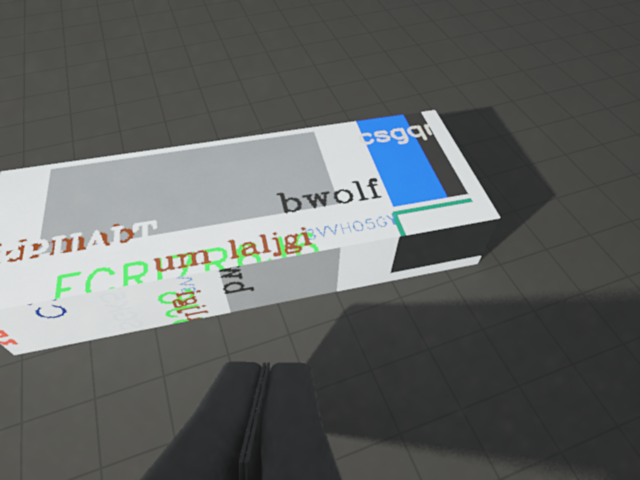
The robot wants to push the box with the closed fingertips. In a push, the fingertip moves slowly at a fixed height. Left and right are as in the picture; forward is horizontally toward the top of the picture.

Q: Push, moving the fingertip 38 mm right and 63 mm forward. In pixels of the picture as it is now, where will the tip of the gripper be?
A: [412, 190]

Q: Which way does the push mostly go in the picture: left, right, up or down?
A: up

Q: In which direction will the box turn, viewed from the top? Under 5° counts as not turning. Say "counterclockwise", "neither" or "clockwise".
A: counterclockwise

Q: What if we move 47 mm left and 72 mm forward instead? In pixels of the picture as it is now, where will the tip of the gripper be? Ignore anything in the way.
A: [125, 165]

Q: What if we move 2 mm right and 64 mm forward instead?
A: [287, 186]
